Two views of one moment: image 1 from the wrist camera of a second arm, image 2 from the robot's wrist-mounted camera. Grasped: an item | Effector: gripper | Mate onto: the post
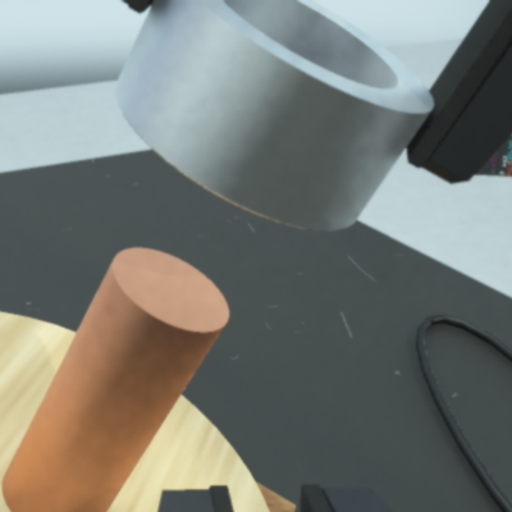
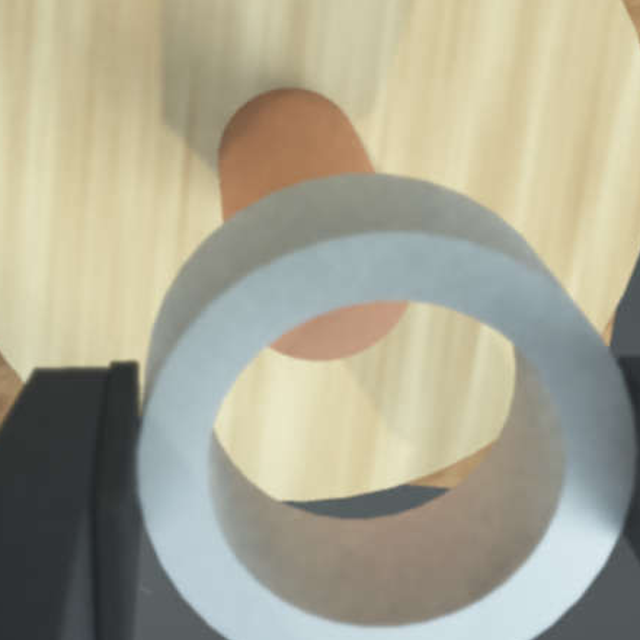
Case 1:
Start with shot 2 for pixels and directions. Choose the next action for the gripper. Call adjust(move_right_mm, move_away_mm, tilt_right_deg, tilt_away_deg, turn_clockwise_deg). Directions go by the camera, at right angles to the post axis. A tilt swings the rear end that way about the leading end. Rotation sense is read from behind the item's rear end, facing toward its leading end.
adjust(-0.8, -2.3, 0, 0, 0)
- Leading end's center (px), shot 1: (239, 147)
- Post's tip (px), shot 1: (171, 288)
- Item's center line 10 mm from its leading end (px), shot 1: (274, 85)
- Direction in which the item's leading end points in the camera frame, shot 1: [-0.42, 0.71, 0.57]
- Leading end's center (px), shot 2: (359, 379)
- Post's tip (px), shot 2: (321, 273)
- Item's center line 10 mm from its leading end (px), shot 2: (373, 425)
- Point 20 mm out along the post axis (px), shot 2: (340, 341)
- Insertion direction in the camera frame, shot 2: [0.00, -0.27, 0.96]
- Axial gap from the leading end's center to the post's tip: 24.4 mm
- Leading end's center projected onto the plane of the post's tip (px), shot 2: (333, 291)
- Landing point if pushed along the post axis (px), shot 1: (166, 278)
